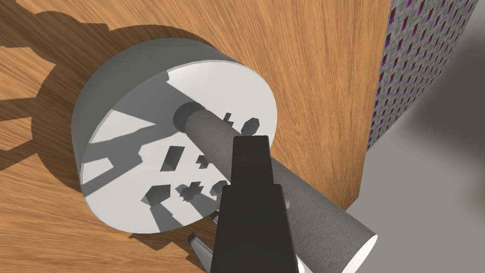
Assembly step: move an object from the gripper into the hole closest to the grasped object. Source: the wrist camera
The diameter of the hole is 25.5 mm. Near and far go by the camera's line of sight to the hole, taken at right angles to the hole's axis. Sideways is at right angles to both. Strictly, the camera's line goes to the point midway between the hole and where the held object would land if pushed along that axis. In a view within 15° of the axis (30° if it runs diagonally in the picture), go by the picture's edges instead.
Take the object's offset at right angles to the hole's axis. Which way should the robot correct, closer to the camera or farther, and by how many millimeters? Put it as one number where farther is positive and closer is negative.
-5.7 mm

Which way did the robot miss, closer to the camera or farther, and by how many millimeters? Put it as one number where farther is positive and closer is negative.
+5.7 mm

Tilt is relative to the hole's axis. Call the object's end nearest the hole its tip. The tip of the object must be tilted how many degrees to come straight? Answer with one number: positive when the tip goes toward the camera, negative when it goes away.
+7°

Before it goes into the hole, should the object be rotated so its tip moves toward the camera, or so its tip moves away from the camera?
It should be rotated so its tip moves toward the camera.

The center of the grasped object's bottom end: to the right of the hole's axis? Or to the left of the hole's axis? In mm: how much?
right, 2.2 mm

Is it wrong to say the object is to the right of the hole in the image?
No
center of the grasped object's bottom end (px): x=201, y=125
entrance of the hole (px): x=189, y=117
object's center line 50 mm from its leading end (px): x=239, y=160
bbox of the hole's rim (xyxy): [172, 101, 205, 132]
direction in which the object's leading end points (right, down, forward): [-0.57, -0.43, 0.70]
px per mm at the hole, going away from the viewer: 1.1
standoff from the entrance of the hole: 8.9 mm
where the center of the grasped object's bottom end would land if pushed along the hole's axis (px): x=195, y=119
